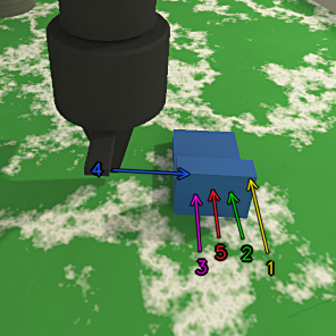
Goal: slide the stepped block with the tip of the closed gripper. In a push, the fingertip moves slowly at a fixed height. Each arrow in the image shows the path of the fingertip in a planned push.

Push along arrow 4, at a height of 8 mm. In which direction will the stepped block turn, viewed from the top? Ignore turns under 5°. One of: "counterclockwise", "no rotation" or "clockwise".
no rotation
